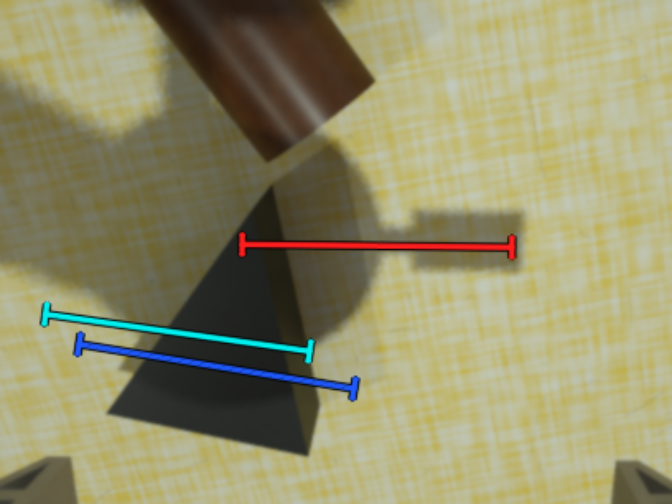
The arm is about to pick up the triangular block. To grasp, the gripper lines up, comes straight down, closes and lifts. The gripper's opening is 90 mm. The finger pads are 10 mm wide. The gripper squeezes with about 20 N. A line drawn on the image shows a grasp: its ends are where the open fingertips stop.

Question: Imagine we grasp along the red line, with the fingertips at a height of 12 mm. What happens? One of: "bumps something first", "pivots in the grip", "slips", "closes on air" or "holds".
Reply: bumps something first
